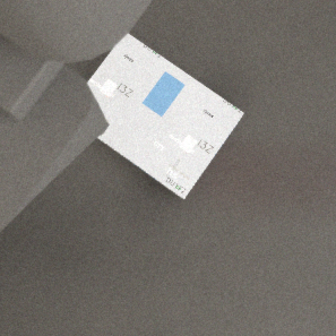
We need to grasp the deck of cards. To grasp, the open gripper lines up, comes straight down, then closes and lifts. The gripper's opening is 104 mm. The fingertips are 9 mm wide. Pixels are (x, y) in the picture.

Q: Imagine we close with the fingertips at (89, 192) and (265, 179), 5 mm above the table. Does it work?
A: No.
